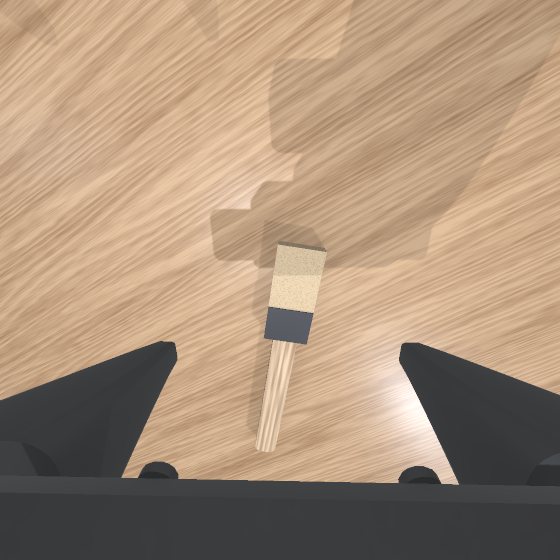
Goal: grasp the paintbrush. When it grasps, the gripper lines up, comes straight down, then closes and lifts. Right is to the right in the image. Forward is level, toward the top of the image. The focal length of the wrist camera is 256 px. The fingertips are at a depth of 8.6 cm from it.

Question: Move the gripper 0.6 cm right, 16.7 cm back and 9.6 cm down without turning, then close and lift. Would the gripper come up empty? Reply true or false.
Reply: false

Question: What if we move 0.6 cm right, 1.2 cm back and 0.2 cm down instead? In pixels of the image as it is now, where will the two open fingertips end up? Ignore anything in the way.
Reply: (200, 376) and (410, 378)

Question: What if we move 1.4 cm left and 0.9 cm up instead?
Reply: (120, 366) and (365, 367)

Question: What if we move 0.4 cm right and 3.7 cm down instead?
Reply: (215, 303) and (376, 303)

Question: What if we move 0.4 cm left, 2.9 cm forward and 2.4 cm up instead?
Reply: (94, 302) and (452, 302)

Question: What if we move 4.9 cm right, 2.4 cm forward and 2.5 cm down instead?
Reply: (315, 262) and (509, 261)

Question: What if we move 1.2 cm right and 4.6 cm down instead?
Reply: (236, 296) and (386, 296)

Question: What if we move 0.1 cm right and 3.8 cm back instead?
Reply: (192, 431) and (386, 434)

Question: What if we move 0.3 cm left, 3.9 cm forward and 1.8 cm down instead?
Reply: (173, 226) and (389, 225)
